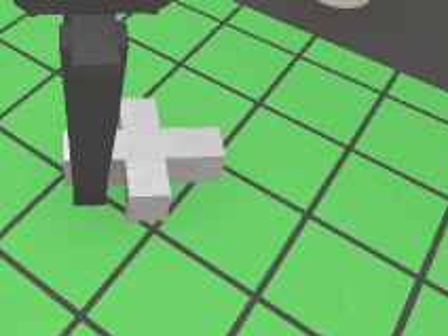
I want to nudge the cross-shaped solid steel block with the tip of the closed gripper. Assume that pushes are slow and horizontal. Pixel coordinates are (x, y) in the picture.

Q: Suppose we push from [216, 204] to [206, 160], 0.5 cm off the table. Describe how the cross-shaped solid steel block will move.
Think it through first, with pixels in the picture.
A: In the picture, it goes mostly up.
The center of mass is at [141, 156]. Projected to the push's height, it's at [141, 163].
The push's line passes right of the center of mass.
Pushing up, right of the center of mass, turns it counterclockwise.
Answer: It slides, and turns counterclockwise by about 25° (seen from above).
